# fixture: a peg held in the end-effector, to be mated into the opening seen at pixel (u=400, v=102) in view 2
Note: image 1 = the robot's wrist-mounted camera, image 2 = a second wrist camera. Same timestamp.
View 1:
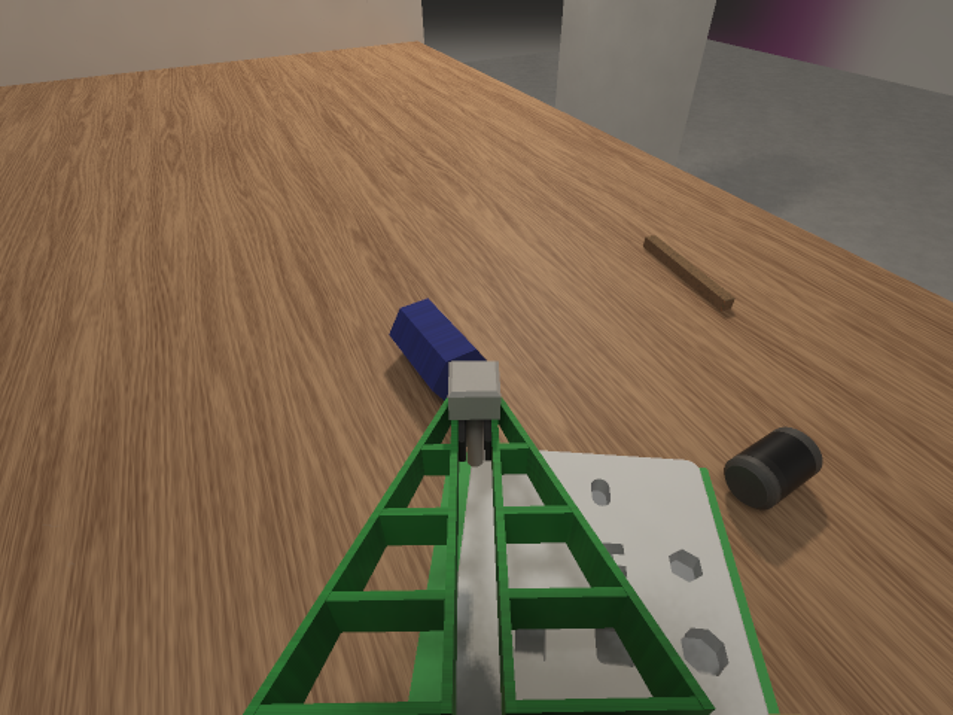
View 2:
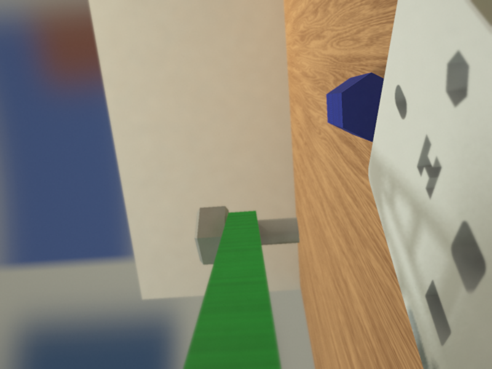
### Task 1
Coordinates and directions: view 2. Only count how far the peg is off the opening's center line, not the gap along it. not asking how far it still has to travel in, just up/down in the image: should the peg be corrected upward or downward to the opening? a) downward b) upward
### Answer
b
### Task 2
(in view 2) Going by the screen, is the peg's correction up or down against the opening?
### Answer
The correction is up on the screen.
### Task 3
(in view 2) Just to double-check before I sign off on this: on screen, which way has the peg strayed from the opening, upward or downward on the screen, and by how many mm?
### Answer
Downward, 33 mm
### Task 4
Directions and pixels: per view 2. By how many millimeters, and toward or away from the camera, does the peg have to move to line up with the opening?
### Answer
24 mm toward the camera.
